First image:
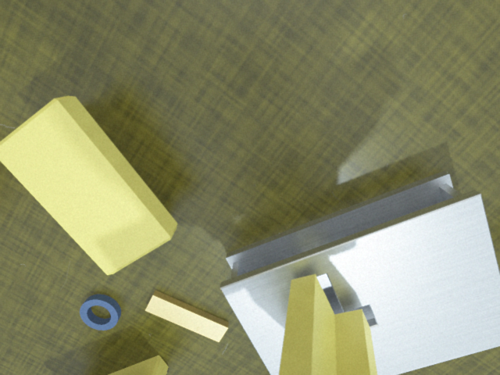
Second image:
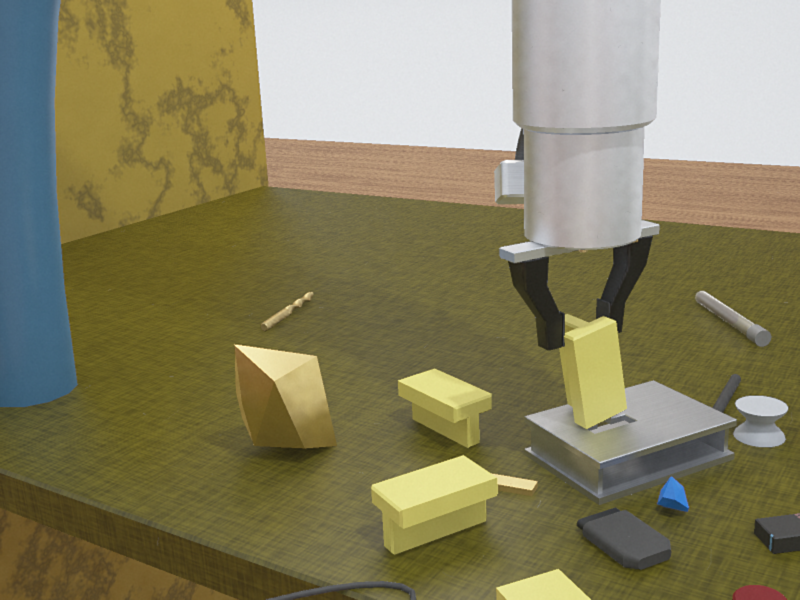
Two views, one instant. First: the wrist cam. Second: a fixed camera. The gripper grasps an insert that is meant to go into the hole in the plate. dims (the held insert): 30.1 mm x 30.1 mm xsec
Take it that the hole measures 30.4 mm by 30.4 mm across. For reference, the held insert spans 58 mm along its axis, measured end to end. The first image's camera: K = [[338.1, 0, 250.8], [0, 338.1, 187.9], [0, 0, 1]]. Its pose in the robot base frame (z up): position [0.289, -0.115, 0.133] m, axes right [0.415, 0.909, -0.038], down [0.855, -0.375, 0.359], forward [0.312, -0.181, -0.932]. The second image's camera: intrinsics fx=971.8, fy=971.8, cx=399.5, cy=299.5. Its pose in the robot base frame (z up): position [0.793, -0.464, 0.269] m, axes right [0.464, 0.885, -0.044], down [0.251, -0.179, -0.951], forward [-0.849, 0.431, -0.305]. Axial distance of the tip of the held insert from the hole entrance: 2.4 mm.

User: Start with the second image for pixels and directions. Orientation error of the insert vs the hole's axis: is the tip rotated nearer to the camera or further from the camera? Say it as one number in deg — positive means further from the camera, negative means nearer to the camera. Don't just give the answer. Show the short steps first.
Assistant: If it were straight, the insert would be seen about 66° from end-on
It's seen about 60° from end-on
Its tail end leans 66 - 60 = 6° nearer to the camera, so its tip points further from the camera
Answer: +6
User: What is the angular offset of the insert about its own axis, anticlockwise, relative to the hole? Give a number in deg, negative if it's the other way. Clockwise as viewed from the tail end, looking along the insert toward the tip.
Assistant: +1
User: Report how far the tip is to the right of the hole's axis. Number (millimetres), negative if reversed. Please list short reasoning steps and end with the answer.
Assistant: Tip at (590, 411), hole at (599, 417)
Gap along the axis ≈ 2.4 mm
Pushed straight in, it lands at (590, 415)
Its miss has a component of 8.9 px to the left
Scale that way ≈ 1.75 px/mm
Offset = 8.9 / 1.75 = 5.1 mm
Answer: -5.1
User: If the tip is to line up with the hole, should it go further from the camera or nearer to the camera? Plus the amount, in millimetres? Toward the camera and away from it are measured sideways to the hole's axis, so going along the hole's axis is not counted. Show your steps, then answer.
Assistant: The second image: tip at (590, 411), hole at (599, 417)
The first image: tip at (318, 305), hole at (327, 308)
Let g be the gap along the axis, d the offset away from the second image's camera, and s the offset to the right in the second image
s ≈ -5.1 mm
In the second image it looks 3.2 mm out along the axis: 0.91 g + 0.42 d = 3.2
In the first image it looks -1.8 mm out along the axis: 0.66 g - 0.65 d + 0.38 s = -1.8
Solving: g = 2.5 mm, d = 2.3 mm
Answer: Nearer, 2.3 mm
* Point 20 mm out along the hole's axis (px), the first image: (338, 349)
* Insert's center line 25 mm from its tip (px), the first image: (316, 362)
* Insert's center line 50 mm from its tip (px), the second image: (579, 335)
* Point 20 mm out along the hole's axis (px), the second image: (599, 385)
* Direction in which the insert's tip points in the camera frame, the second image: [0.20, 0.91, 0.37]
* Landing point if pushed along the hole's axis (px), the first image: (317, 301)
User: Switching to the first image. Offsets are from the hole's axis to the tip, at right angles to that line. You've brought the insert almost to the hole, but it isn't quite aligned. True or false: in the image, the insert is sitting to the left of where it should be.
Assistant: True
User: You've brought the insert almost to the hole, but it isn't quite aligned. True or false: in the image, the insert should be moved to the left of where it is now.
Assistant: False
